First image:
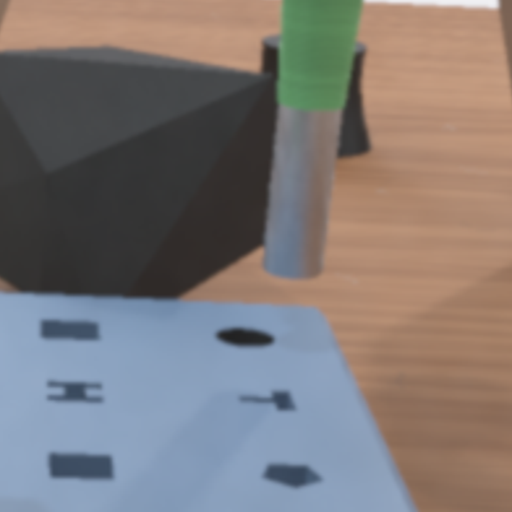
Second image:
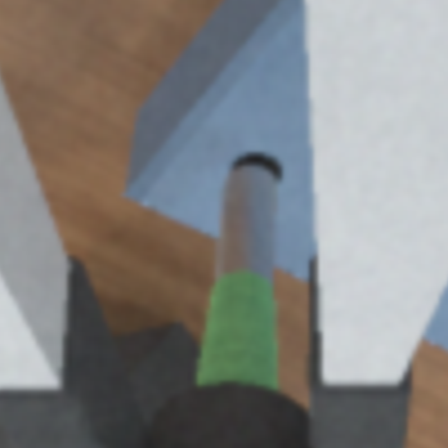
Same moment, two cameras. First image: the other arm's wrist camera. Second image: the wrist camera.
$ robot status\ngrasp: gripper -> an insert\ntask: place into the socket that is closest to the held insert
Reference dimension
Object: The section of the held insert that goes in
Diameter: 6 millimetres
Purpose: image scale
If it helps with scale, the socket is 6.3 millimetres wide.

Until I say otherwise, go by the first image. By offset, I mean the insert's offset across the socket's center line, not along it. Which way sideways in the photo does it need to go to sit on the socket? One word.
left
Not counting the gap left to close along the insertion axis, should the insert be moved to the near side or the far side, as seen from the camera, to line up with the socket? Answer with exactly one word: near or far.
far
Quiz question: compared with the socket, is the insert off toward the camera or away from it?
Toward it
